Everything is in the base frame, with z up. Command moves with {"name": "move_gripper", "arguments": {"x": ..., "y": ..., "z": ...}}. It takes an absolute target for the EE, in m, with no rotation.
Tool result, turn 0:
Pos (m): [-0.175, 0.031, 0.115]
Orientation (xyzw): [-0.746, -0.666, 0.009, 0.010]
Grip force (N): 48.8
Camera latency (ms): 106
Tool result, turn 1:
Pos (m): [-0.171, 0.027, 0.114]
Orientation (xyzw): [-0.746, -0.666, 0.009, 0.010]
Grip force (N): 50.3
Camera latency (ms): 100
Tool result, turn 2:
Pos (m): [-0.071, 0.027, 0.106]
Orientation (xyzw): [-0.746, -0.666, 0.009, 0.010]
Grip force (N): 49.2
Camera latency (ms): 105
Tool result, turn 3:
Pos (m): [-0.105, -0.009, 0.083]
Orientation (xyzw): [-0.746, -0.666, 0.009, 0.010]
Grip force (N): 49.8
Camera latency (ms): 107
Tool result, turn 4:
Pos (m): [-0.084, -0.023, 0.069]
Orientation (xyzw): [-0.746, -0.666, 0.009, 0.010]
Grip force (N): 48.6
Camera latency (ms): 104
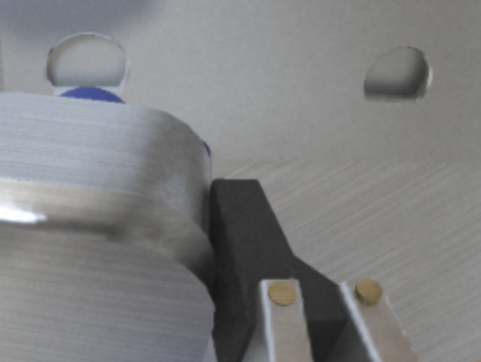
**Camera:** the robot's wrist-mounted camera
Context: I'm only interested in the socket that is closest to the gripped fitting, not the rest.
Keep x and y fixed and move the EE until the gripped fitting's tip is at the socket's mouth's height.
{"name": "move_gripper", "arguments": {"x": -0.084, "y": -0.023, "z": 0.039}}
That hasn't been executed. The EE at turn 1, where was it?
[-0.171, 0.027, 0.114]
